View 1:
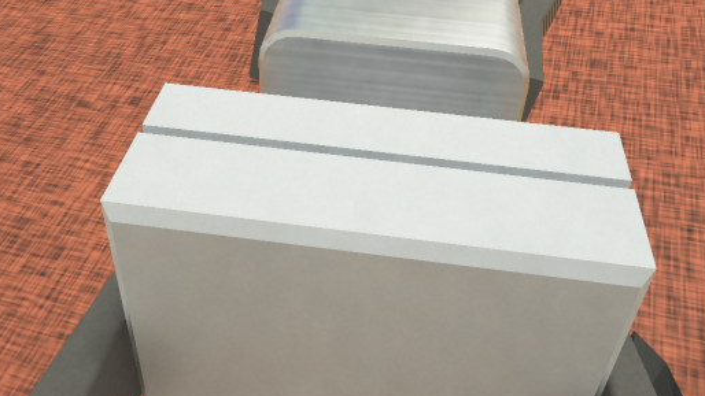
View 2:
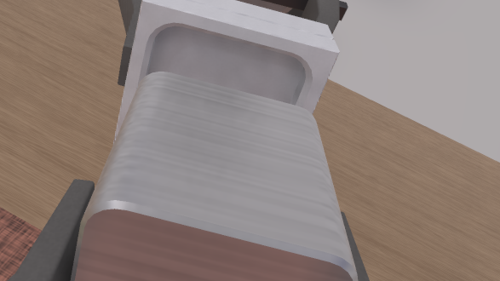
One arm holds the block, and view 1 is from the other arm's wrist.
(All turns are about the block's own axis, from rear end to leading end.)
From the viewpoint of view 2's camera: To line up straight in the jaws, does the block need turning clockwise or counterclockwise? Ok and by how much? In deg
counterclockwise, 10 deg
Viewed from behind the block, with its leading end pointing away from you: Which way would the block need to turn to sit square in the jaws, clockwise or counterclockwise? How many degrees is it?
counterclockwise, 10 deg
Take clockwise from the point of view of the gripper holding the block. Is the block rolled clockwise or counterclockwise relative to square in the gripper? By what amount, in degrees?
clockwise, 10 deg
